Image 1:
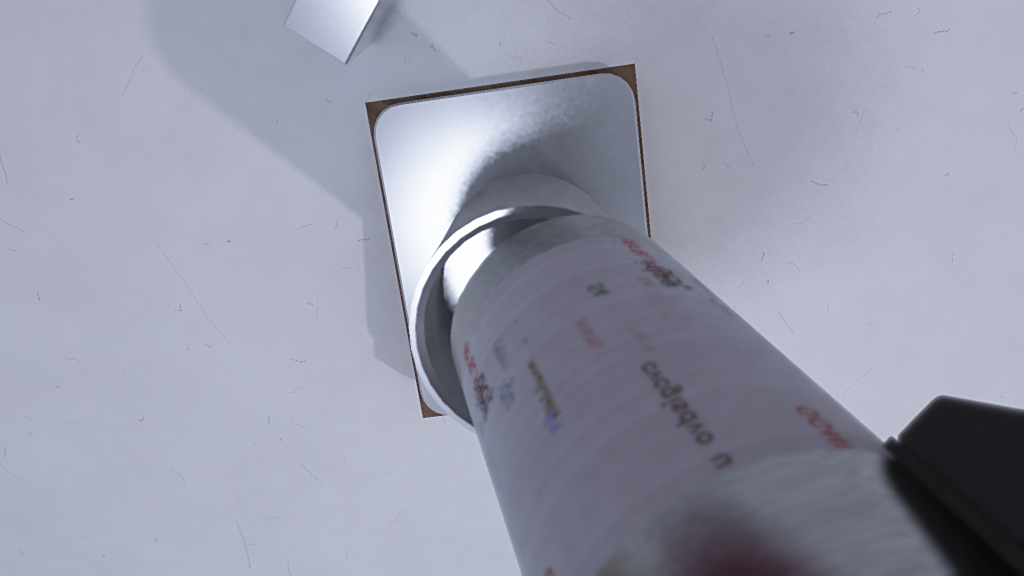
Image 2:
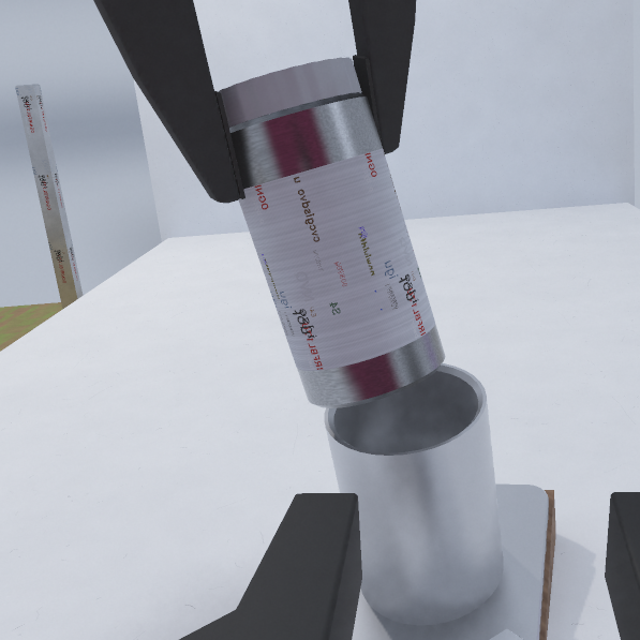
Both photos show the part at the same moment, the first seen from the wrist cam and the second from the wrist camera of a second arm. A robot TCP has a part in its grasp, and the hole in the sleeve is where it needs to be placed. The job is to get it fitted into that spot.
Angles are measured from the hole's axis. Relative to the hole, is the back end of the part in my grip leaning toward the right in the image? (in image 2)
No
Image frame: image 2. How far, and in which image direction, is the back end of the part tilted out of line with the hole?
8° to the left
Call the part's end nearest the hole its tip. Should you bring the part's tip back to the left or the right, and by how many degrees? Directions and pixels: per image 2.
The left, 8°
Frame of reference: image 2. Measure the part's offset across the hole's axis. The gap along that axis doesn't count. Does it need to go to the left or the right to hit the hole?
right
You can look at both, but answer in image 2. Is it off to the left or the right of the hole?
left
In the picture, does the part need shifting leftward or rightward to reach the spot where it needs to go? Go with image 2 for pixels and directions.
It needs shifting rightward.
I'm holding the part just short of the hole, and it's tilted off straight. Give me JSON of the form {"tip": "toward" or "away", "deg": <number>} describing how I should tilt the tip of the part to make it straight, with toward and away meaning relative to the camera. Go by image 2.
{"tip": "away", "deg": 16}
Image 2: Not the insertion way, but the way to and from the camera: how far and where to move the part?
3 mm farther from the camera
